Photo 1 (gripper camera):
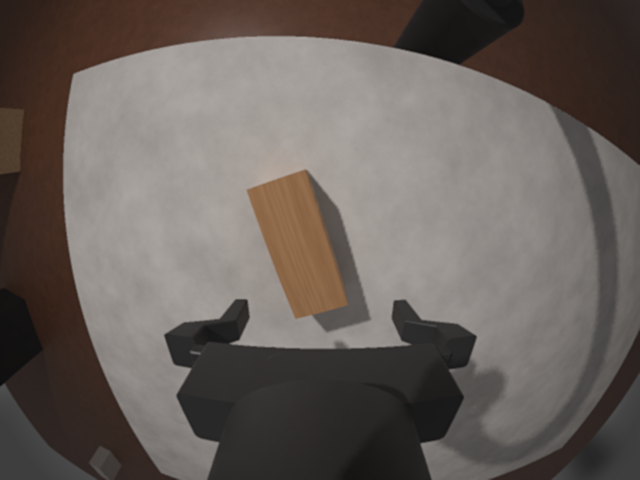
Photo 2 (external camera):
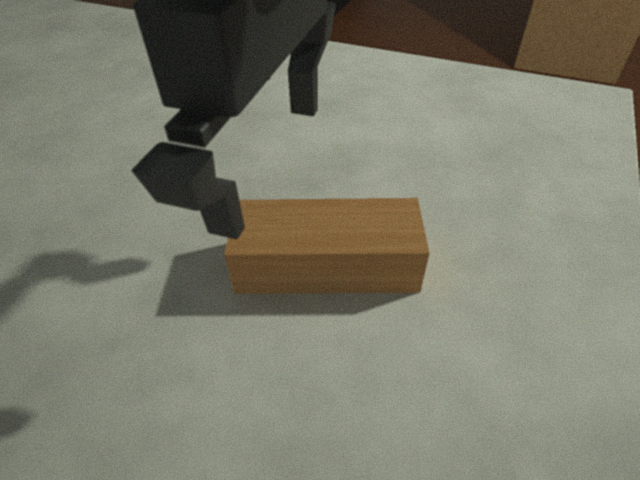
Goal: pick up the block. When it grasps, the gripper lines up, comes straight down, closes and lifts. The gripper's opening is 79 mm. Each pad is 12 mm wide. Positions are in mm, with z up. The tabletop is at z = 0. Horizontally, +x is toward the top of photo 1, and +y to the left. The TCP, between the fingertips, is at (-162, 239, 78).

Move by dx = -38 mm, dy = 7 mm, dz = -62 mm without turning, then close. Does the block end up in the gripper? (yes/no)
no

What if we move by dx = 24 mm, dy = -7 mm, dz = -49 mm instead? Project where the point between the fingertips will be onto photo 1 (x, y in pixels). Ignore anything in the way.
(331, 243)

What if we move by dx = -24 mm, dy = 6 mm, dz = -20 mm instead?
(311, 327)

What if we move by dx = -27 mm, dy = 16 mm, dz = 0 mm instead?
(292, 350)

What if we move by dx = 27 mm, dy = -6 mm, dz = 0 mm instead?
(332, 263)
